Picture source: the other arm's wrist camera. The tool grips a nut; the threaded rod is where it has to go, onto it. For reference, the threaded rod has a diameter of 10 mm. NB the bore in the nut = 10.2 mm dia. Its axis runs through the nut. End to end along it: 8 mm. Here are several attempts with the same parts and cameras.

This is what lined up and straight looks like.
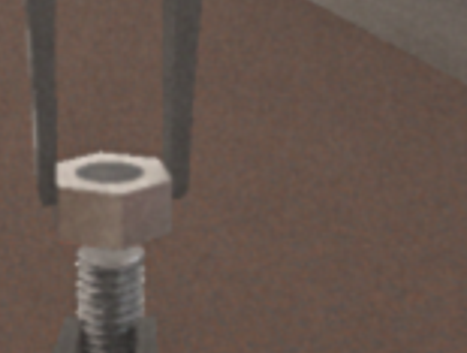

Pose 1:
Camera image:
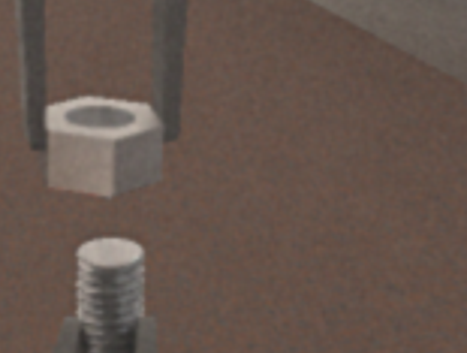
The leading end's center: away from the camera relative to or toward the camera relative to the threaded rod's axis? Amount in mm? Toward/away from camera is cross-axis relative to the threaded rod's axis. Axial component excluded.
toward, 1 mm
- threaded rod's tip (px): (110, 250)

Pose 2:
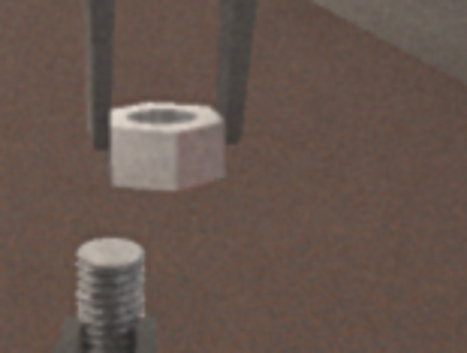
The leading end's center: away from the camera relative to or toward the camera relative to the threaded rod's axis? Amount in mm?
away, 1 mm
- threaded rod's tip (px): (110, 250)

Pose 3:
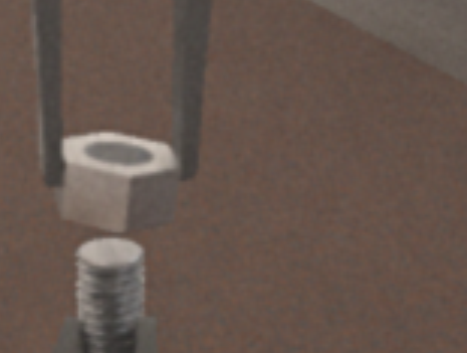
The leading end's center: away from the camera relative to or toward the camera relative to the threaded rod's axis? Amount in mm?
toward, 2 mm
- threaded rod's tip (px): (110, 250)

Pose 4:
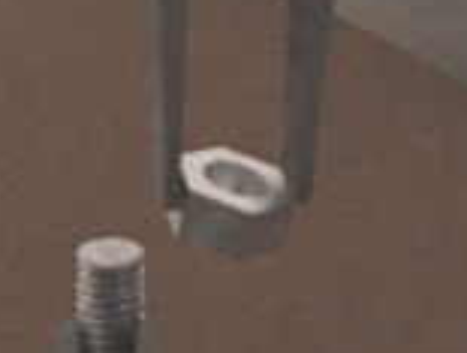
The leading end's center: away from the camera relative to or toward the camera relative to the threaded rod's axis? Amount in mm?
away, 3 mm
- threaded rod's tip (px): (110, 250)

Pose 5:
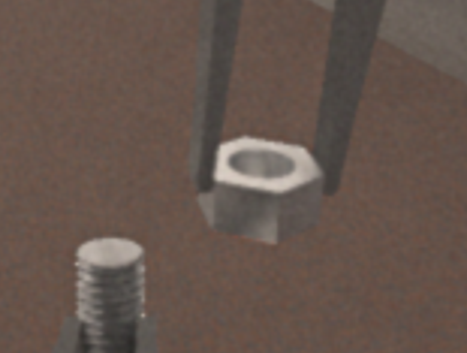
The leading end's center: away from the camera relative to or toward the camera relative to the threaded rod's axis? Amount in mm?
away, 6 mm
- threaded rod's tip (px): (110, 250)

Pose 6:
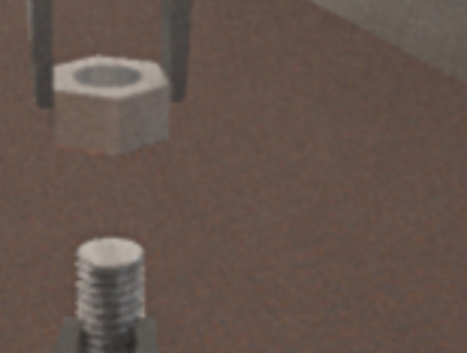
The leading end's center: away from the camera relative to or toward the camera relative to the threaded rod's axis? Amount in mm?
away, 2 mm
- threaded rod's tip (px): (110, 250)

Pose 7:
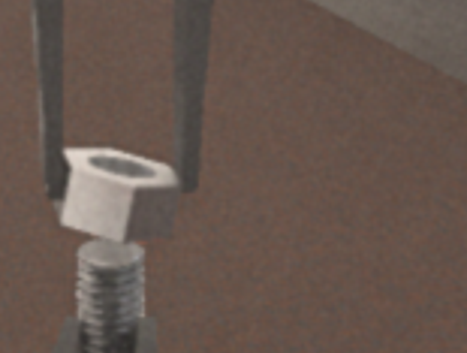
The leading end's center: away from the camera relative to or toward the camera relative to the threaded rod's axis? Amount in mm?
0 mm
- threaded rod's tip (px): (110, 250)
